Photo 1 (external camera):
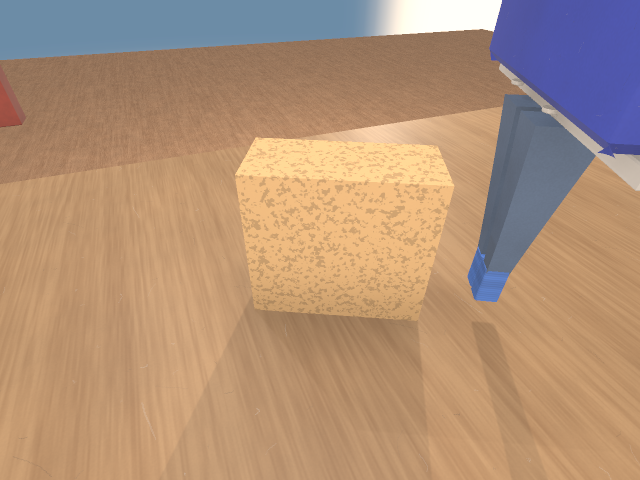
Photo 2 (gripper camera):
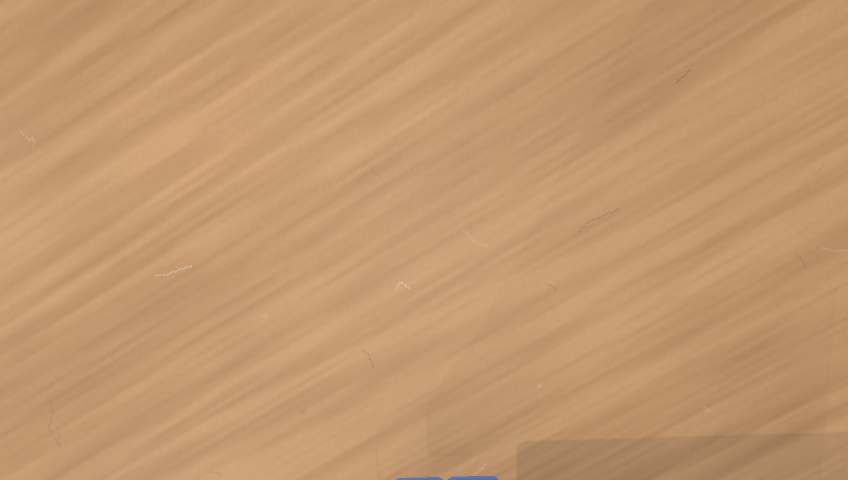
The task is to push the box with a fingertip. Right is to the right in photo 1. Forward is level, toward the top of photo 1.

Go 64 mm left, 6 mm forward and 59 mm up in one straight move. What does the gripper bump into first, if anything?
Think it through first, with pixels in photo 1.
Path of the gripper's tip: (481, 288) to (373, 186)
Height above the table: 11 mm to 69 mm
After 37 mm, a finger hits the box at (451, 180).
Answer: The box
